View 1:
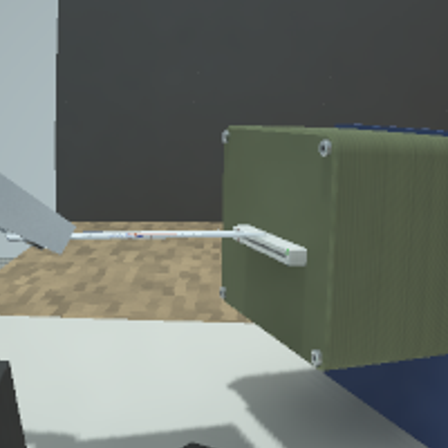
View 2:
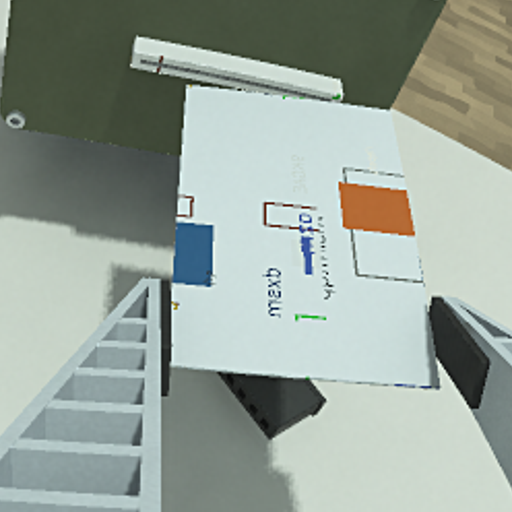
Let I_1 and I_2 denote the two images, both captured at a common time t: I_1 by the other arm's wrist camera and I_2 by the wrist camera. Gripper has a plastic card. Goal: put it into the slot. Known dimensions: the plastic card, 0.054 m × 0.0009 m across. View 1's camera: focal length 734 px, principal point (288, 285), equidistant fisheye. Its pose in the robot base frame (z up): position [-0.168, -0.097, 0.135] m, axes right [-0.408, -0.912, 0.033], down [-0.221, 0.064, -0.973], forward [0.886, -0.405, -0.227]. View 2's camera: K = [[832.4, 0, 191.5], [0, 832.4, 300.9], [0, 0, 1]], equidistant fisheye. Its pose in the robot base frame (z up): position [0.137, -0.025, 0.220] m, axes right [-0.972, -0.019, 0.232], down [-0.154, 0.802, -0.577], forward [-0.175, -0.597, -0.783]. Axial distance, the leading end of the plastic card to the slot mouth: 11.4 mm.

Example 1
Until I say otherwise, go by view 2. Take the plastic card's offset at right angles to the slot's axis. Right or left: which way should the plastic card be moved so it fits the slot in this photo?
left
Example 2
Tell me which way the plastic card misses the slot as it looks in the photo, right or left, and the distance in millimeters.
Right, 13.3 millimeters
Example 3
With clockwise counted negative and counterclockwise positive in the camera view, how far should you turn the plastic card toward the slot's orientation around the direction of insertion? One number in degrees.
-7°
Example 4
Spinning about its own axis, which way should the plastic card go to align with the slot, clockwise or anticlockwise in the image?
It should go clockwise.
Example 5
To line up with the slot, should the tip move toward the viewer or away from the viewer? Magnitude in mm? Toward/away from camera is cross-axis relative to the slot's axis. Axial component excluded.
away, 2.3 mm
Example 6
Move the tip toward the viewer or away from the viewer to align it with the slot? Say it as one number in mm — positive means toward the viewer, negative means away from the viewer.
-2.3
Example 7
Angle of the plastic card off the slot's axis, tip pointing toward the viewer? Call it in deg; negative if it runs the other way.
-2
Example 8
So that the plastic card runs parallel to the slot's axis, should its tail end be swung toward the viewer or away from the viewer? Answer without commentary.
away
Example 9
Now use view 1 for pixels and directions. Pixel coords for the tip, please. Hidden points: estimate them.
(242, 232)
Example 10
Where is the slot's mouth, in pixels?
(258, 244)
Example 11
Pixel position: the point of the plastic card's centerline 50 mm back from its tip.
(108, 235)
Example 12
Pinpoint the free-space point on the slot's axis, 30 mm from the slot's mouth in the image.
(185, 247)
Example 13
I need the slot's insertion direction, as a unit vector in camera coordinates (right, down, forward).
[0.91, -0.06, 0.40]
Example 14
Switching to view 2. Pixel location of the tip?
(290, 97)
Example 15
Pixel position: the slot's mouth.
(238, 80)
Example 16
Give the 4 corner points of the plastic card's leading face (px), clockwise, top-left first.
(192, 84), (385, 109), (384, 111), (191, 87)
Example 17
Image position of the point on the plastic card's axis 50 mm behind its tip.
(300, 239)
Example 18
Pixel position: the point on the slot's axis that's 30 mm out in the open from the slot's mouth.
(241, 156)
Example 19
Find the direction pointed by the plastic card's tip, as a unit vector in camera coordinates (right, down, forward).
[0.04, -0.78, 0.62]
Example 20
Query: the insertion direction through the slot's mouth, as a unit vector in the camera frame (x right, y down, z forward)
[0.02, -0.80, 0.60]
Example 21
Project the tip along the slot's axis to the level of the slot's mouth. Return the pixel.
(287, 71)
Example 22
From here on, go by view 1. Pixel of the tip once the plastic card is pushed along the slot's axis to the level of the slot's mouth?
(270, 231)
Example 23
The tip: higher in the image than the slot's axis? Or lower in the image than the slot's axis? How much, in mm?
higher, 4.5 mm
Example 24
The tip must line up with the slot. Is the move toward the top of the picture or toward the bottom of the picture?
down
